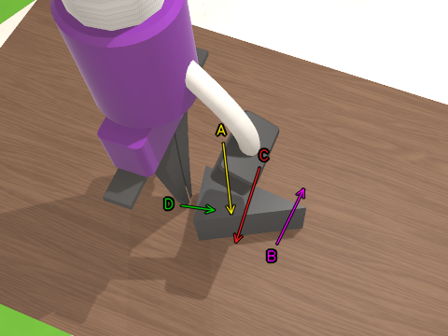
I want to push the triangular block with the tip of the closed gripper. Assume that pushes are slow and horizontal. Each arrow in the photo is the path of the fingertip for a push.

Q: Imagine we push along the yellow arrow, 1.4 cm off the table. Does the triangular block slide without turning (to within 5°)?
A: No
